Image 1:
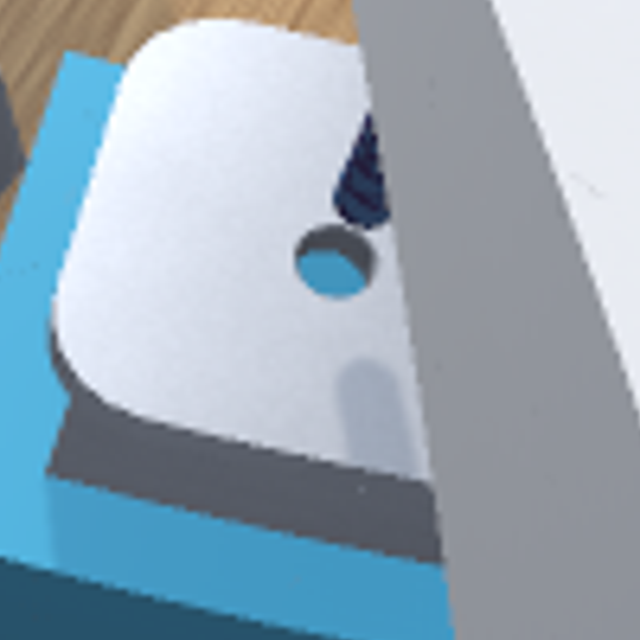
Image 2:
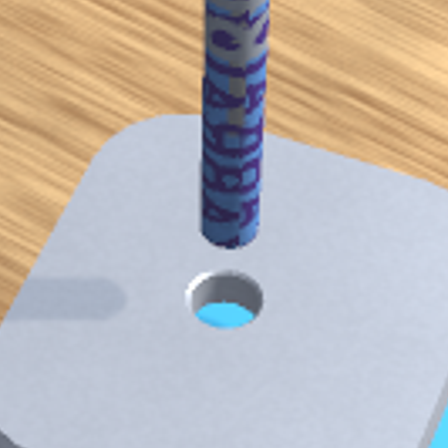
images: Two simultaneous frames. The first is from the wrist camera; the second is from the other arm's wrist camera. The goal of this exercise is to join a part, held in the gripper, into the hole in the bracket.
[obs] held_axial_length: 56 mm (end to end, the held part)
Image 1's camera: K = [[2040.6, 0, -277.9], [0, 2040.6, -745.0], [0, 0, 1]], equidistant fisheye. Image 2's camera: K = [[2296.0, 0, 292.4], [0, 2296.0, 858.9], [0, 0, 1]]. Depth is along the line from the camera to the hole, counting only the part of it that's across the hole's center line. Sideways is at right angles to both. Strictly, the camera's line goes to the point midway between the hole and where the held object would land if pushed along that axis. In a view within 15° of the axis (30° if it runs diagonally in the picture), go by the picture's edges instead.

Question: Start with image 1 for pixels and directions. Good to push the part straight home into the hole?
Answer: Yes. It's lined up and straight, so slide it straight in.
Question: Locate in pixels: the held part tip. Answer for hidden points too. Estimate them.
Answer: (362, 205)
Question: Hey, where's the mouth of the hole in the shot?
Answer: (337, 261)
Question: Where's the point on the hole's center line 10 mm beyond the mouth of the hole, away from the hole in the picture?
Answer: (367, 196)
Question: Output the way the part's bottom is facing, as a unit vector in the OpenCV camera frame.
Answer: [0.00, 0.84, 0.54]
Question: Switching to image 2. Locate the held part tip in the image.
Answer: (228, 232)
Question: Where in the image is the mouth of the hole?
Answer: (224, 298)
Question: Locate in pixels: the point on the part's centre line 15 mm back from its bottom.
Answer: (233, 99)
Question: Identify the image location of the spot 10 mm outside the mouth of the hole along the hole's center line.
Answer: (227, 218)
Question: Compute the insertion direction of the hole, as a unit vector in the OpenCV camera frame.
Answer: [-0.05, 0.47, 0.88]
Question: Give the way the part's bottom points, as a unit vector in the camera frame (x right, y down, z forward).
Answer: [-0.05, 0.47, 0.88]
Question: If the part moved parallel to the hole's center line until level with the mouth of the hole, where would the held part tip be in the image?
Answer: (226, 299)
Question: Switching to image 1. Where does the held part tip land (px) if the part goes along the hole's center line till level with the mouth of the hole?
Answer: (337, 259)
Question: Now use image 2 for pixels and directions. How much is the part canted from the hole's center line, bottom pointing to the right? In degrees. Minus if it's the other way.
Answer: 0
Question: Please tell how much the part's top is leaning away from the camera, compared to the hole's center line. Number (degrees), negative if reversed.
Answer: 0
